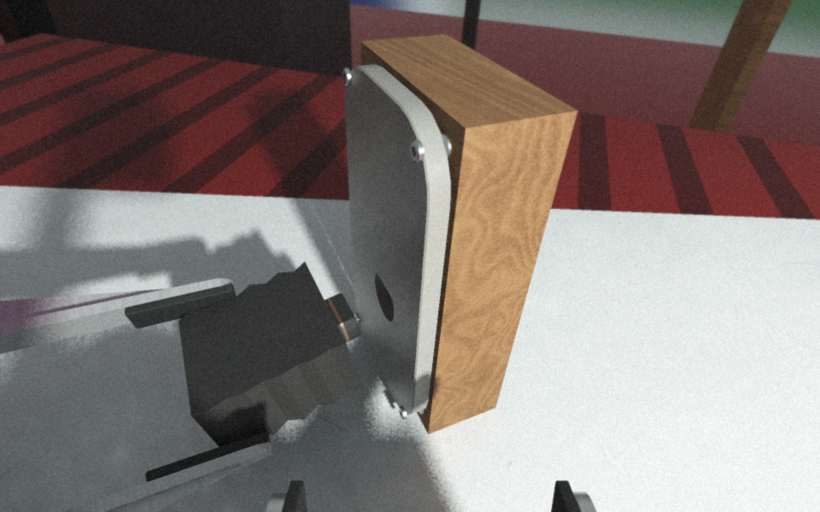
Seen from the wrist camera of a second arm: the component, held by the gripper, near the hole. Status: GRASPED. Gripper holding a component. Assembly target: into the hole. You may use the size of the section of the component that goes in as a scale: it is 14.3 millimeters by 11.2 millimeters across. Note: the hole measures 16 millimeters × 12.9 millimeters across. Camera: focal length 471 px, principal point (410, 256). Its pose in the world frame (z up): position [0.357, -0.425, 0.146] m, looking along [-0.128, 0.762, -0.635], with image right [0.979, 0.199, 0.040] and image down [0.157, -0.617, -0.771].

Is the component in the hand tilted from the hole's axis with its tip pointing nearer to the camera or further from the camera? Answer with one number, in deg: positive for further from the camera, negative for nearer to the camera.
-6
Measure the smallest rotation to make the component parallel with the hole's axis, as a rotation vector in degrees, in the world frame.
[-6, 9, -3]
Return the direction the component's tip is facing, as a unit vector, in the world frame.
[0.77, 0.60, 0.19]
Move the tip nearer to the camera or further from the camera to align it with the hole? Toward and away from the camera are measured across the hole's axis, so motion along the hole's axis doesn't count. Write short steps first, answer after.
Tip at (351, 313), hole at (384, 296)
Gap along the axis ≈ 11.6 mm
Pushed straight in, it lands at (387, 303)
Its miss has a component of 1.7 px nearer to the camera
Scale that way ≈ 0.87 px/mm
Offset = 1.7 / 0.87 = 2.0 mm
Answer: further
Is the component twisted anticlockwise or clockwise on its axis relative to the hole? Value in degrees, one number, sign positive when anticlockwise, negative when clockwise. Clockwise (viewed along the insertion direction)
3
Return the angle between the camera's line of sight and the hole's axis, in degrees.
75°
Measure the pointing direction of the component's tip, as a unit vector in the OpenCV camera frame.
[0.89, -0.40, 0.24]
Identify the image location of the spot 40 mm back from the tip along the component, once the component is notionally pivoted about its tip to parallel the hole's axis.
(209, 353)
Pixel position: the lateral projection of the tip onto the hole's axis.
(348, 306)
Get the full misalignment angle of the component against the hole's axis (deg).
11°
